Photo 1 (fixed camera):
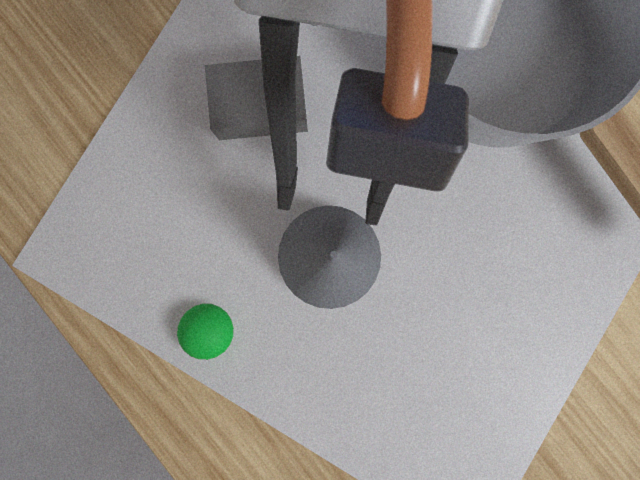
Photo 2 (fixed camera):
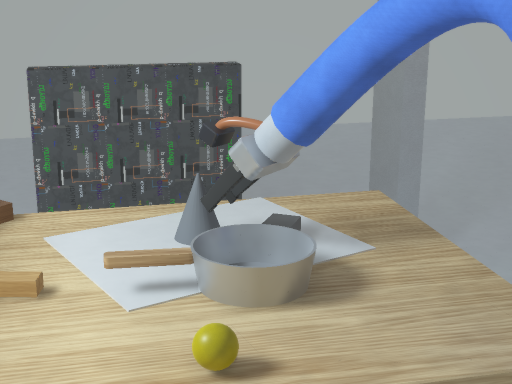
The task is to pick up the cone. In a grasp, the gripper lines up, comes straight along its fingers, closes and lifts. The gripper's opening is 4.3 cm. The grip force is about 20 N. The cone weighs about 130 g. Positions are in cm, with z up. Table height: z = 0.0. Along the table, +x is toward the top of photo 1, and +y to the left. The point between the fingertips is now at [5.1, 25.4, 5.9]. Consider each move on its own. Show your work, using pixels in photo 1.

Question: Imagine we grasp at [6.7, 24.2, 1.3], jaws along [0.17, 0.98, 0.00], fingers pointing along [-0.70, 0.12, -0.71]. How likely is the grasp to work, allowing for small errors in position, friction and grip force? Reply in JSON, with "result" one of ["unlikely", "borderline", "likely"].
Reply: Open fingertips: [314, 186] and [376, 196]
Their height above the table: 1.3 cm
Way in: clear.
Between the pads: nothing. They close 1.0 cm short of it.
Answer: {"result": "unlikely"}

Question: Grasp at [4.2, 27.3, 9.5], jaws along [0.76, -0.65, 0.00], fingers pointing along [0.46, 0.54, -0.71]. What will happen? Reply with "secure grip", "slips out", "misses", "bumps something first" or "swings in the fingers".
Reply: Open fingertips: [264, 247] and [320, 181]
Their height above the table: 9.5 cm
Way in: clear.
Between the pads: nothing. They close 0.7 cm to the side of it.
Answer: misses
